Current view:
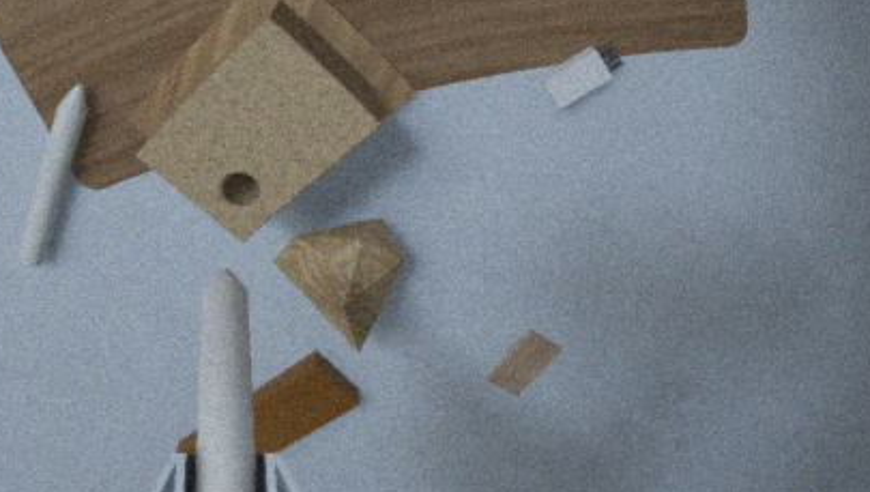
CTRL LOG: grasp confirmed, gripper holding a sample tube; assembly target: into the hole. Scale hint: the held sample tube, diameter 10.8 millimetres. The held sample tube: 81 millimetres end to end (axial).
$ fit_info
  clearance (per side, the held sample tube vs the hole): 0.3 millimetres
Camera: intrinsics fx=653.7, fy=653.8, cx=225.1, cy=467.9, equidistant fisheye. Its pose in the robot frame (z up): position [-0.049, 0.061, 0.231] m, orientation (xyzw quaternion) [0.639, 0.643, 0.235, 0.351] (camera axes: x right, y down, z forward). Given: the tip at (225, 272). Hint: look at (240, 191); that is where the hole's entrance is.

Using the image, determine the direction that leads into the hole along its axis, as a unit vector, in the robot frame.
[0.00, 0.00, -1.00]
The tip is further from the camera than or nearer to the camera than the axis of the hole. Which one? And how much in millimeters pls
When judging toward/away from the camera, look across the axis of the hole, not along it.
Further, 1.8 mm
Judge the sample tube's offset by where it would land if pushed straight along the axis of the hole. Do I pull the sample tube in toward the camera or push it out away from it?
Pull it in toward the camera, 1.8 mm.
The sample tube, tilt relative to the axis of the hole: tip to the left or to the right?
Left
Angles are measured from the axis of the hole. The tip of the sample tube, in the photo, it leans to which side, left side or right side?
left
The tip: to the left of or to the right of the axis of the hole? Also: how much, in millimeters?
Right, 2.6 mm
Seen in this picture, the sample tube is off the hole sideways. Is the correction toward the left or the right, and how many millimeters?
Toward the left, 2.6 mm
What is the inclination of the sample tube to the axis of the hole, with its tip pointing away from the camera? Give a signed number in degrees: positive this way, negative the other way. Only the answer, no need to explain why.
-0.6
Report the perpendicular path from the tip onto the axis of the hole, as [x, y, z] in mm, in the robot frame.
[-2.5, -1.9, 0.0]
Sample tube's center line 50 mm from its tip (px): (225, 421)
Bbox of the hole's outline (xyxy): [221, 174, 259, 207]
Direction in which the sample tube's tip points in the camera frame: [0.00, -0.79, 0.61]
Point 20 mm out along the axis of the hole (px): (230, 221)
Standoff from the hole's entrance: 43.4 mm
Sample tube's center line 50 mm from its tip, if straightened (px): (186, 410)
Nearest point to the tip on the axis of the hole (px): (217, 264)
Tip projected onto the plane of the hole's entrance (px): (247, 198)
